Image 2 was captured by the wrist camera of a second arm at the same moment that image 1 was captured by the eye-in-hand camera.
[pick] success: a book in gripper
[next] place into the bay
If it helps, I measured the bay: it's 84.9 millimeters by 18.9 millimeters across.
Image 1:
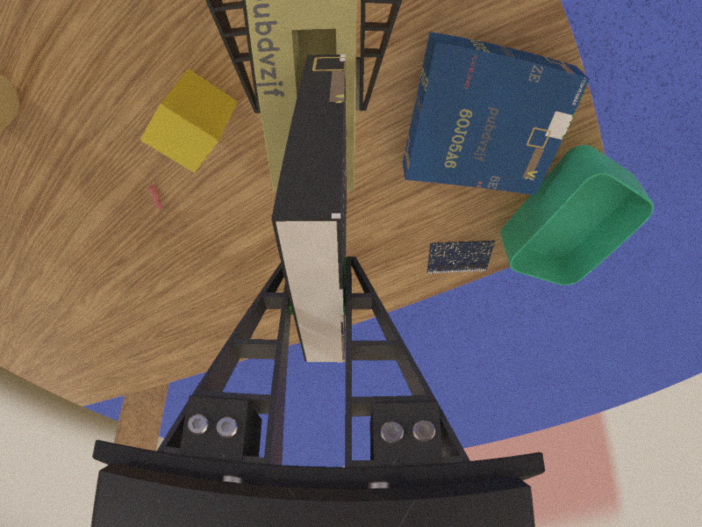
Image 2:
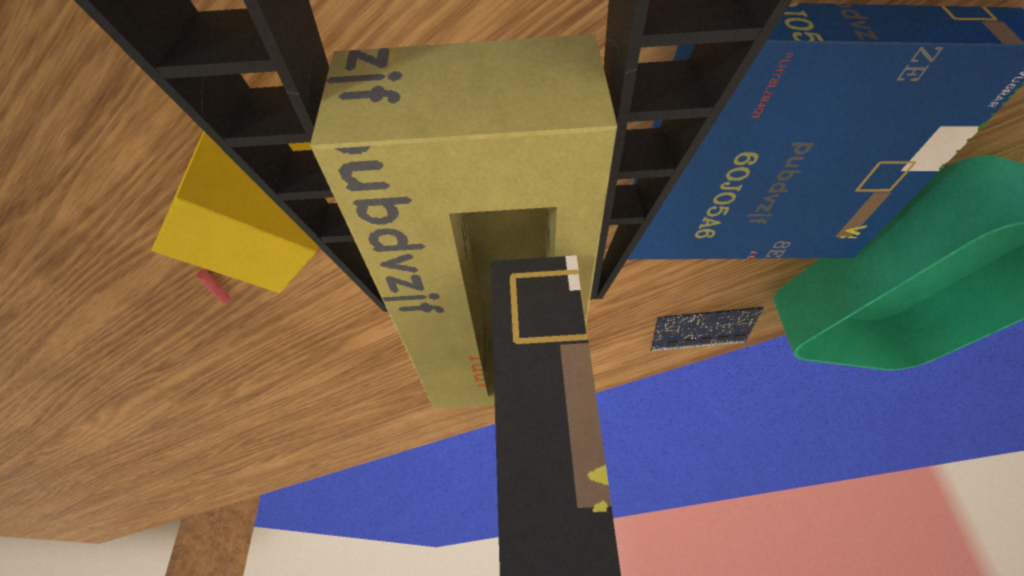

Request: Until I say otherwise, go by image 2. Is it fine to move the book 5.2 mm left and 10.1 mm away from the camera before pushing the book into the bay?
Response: No. That move goes the wrong way. Shift the book 5.2 mm left and 10.1 mm towards the camera. Then slide it straight in.
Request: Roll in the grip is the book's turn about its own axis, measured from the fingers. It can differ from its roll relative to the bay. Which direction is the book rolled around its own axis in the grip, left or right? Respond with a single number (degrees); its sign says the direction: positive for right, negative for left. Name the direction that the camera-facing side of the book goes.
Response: 0
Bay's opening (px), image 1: (317, 112)
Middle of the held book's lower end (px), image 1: (329, 131)
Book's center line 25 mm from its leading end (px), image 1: (326, 162)
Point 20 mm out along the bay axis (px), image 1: (314, 134)
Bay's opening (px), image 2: (512, 328)
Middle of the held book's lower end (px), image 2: (535, 351)
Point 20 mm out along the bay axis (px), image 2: (516, 407)
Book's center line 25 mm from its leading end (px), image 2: (542, 449)
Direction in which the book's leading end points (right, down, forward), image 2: [-0.05, -0.84, 0.54]
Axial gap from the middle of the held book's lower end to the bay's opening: 1.6 mm
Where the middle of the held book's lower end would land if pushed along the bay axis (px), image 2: (534, 346)
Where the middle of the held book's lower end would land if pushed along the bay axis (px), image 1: (329, 129)
